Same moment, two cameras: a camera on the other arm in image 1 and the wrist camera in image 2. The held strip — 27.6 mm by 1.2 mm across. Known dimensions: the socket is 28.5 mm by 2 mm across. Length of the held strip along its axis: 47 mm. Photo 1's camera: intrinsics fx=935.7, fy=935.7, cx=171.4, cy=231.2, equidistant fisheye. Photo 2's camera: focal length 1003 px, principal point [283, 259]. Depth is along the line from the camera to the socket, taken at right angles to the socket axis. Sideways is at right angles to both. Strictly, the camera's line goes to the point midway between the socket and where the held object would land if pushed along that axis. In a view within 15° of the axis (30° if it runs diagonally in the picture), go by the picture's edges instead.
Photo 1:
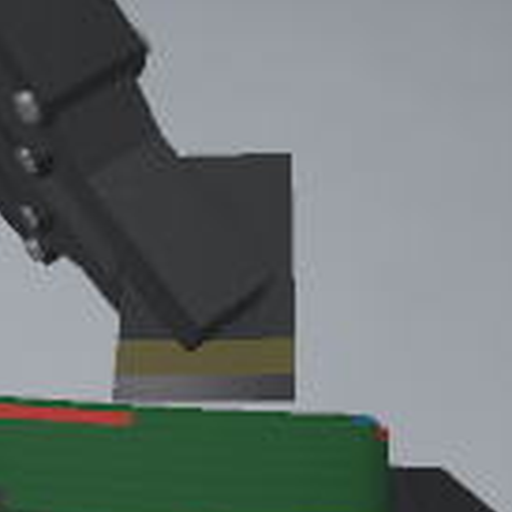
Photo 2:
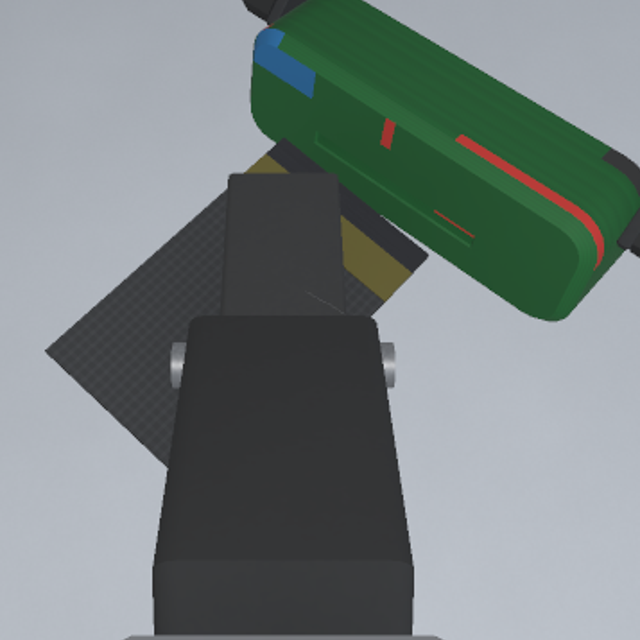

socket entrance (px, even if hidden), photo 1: [180, 427]
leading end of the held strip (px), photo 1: [203, 400]
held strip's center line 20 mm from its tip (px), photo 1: [208, 286]
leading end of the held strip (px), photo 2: [354, 196]
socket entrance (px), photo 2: [391, 188]
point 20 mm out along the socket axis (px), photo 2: [301, 265]
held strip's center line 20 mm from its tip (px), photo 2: [261, 286]
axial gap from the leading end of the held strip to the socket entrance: 4.5 mm
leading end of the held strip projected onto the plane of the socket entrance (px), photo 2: [373, 180]
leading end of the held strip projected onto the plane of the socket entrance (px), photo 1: [201, 429]

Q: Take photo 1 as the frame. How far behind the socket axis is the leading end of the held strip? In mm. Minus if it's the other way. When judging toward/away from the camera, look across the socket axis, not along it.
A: 0.9

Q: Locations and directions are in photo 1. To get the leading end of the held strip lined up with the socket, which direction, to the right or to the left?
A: left

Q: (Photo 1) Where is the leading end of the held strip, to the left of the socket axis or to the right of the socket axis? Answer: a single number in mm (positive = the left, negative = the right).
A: -3.1

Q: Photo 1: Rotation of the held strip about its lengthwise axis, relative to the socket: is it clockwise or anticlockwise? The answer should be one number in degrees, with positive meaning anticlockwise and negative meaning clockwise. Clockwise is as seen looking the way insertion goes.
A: -8

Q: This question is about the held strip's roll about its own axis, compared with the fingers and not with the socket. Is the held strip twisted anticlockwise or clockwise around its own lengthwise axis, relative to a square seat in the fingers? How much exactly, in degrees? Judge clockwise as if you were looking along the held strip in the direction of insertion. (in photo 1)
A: 14° clockwise

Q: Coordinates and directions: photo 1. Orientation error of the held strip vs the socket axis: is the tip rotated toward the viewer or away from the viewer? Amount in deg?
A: 8° toward

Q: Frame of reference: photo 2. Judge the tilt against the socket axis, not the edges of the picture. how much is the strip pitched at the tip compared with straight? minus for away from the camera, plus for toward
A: +8°
